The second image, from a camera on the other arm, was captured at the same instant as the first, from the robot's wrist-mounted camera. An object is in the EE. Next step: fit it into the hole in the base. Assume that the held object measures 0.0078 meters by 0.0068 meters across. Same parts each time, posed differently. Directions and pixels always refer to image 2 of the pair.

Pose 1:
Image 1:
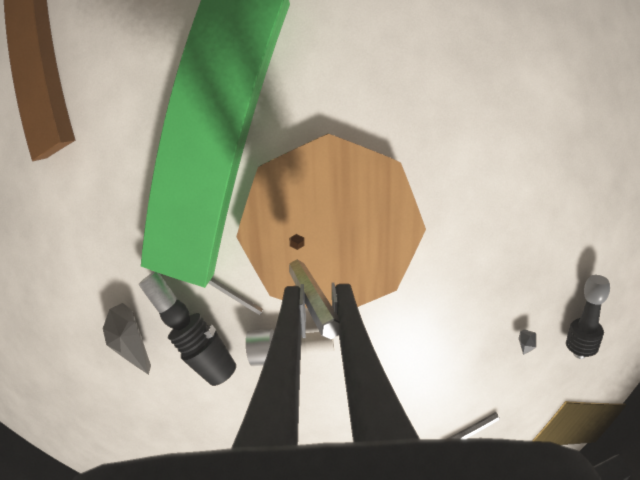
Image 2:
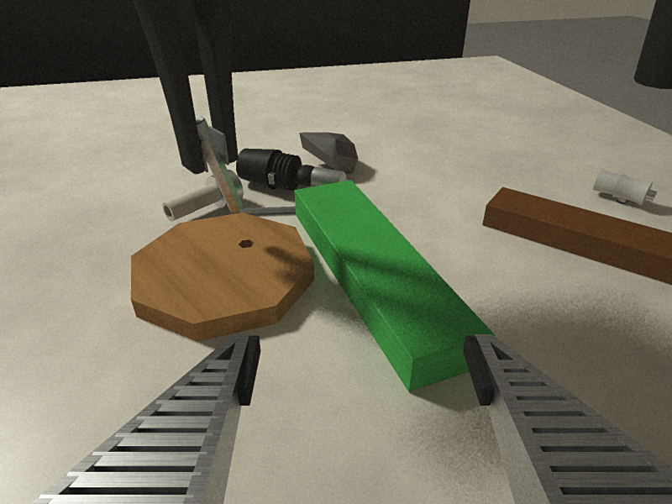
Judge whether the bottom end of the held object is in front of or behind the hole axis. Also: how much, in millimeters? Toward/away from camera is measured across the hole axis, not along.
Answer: Behind, 4 mm

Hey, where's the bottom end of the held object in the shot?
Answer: (236, 208)

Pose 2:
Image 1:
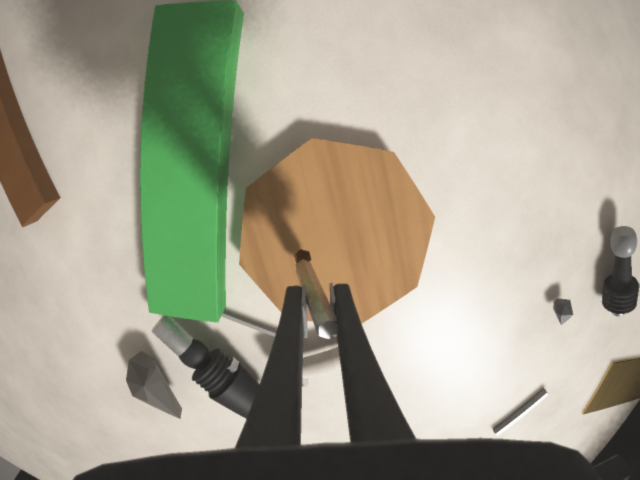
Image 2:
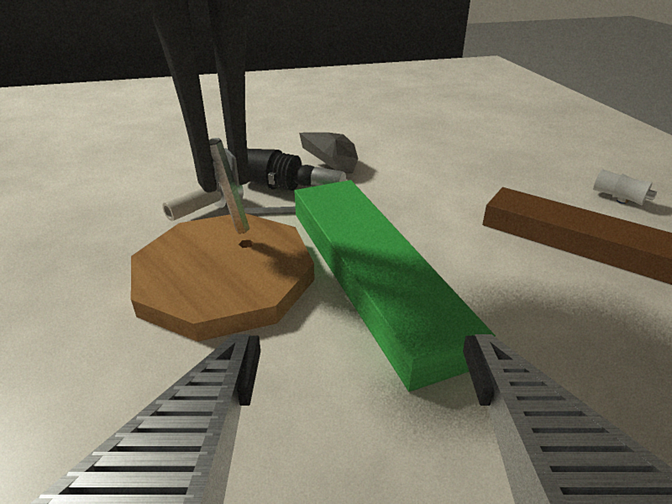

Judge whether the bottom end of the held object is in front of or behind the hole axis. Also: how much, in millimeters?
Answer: Behind, 2 mm

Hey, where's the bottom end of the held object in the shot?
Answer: (243, 230)

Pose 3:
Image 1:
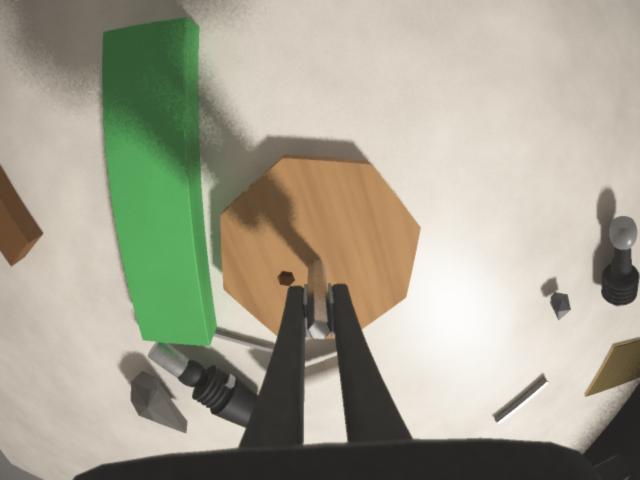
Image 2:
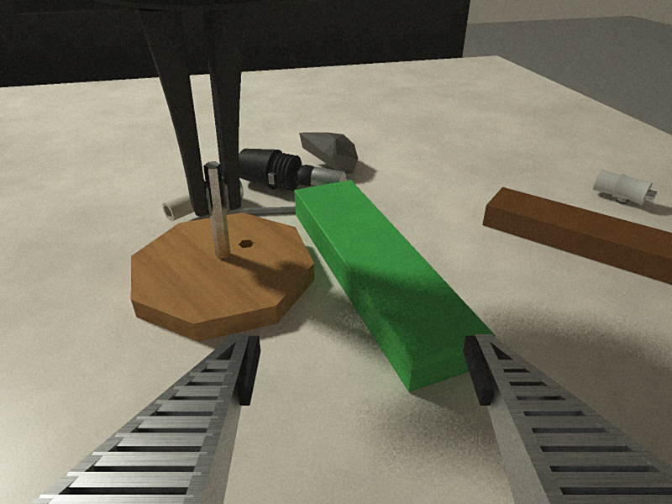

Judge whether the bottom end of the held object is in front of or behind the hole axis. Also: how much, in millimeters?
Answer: In front, 9 mm

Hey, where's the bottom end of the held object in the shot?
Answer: (223, 254)
